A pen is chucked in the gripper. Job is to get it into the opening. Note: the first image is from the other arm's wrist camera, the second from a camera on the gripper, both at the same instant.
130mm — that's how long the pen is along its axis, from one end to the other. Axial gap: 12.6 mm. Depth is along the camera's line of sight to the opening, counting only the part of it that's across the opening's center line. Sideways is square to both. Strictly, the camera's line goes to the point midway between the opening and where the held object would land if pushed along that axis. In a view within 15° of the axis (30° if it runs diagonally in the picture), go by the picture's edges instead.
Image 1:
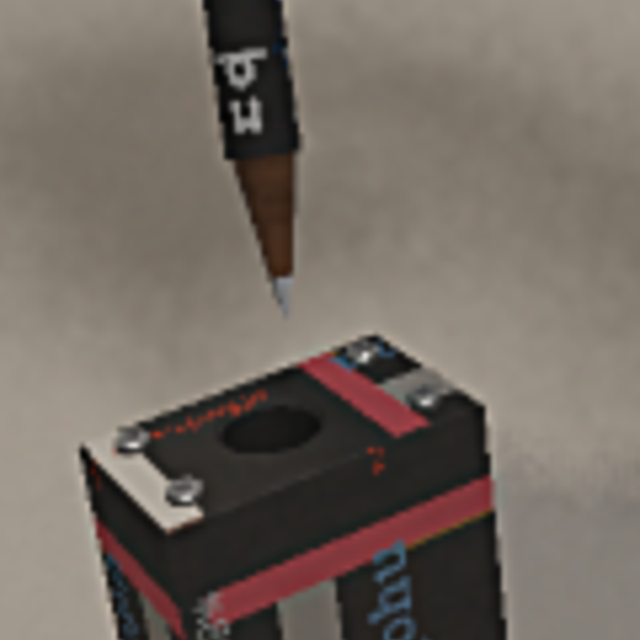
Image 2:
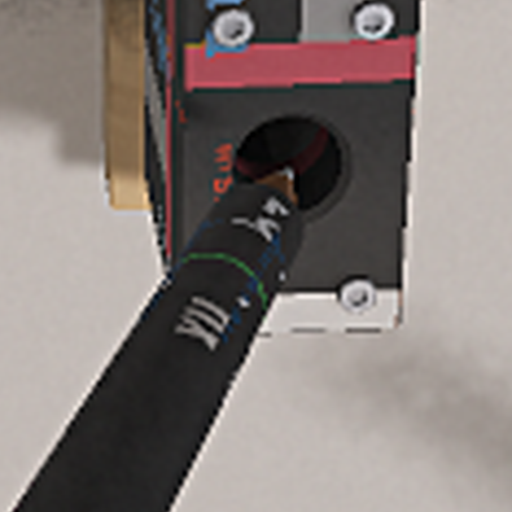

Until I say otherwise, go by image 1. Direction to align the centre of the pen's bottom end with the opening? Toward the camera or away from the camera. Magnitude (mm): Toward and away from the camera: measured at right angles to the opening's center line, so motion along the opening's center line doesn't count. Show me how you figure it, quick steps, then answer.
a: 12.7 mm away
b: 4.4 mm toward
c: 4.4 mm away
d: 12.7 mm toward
Image 1: leading end at (286, 317), opening at (269, 424)
Image 2: leading end at (287, 172), opening at (288, 170)
Let g be the gap along the axis, d the offset away from image 1's camera, and s the offset to the right in image 1
s ≈ 4.2 mm
In image 1 it looks 13.1 mm out along the axis: 0.87 g + 0.49 d - 0.01 s = 13.1
In image 2 it looks 0.2 mm out along the axis: 0.45 g - 0.62 d - 0.65 s = 0.2
Solving: g = 12.6 mm, d = 4.4 mm
Answer: b
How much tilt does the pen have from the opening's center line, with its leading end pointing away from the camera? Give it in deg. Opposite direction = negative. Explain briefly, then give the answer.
If it were straight, the pen would be seen about 64° from end-on
It's seen about 83° from end-on
Its tail end leans 83 - 64 = 19° away from the camera, so its leading end points toward the camera
Answer: -19
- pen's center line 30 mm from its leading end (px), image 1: (253, 83)
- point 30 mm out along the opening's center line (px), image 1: (236, 211)
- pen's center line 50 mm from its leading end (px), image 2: (198, 327)
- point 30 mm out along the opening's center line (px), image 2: (331, 291)
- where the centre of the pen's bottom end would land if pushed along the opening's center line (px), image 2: (271, 126)
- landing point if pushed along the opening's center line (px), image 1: (299, 402)
